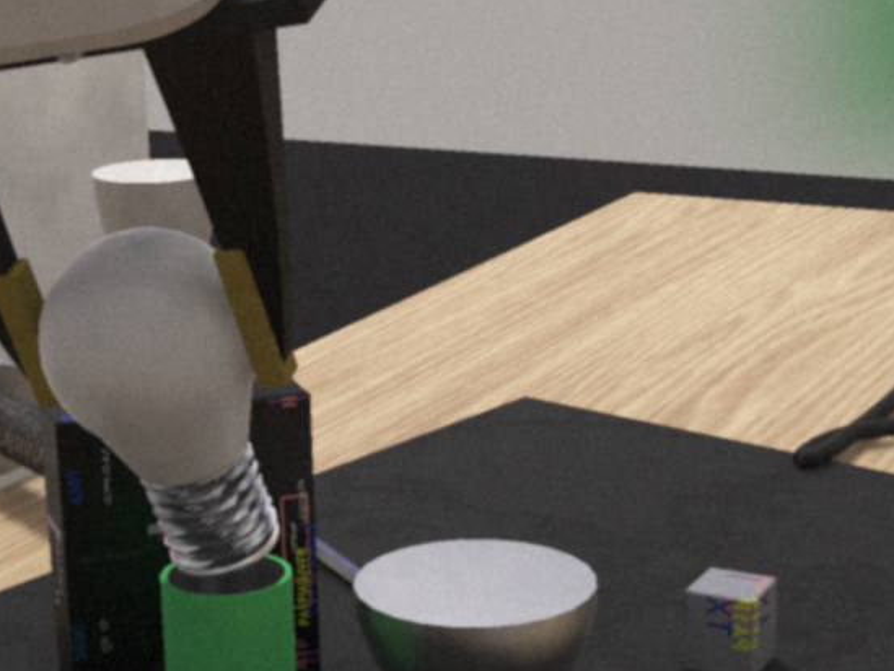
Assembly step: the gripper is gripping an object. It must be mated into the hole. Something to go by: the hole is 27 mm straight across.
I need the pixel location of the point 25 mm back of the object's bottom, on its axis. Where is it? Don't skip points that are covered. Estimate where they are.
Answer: [193, 455]
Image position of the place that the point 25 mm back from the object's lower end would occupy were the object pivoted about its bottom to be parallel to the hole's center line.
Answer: [222, 440]
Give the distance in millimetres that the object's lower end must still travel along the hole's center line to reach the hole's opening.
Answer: 6.2 mm
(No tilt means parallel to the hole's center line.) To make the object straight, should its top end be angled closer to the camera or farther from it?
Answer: It should be angled farther from the camera.
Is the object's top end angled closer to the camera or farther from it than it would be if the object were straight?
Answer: It's angled closer to the camera.
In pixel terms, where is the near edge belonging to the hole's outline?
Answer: [227, 595]
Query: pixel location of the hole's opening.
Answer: [226, 573]
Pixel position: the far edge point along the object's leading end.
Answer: [223, 519]
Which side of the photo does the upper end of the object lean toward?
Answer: The left.
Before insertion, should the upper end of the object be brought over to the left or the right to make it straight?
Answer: right
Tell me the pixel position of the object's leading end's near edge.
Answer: [231, 573]
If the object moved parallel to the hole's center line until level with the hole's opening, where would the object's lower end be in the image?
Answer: [228, 571]
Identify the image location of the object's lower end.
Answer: [227, 546]
